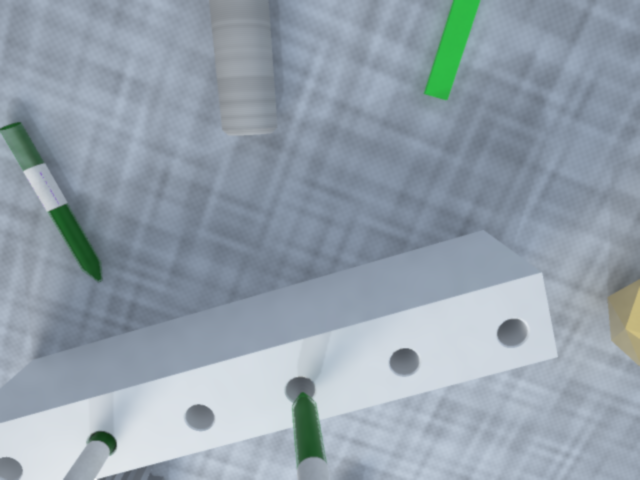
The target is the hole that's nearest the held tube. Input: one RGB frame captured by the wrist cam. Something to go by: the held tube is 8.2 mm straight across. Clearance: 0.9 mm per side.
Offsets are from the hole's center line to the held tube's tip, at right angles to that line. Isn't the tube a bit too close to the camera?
No
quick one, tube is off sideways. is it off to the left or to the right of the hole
to the right
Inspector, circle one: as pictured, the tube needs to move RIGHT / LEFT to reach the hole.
Left
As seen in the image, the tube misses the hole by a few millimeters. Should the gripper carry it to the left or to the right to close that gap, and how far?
To the left, 1 mm
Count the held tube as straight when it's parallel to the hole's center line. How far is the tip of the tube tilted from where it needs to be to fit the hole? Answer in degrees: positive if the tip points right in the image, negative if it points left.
-6°
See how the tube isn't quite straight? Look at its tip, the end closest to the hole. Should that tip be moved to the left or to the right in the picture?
Right
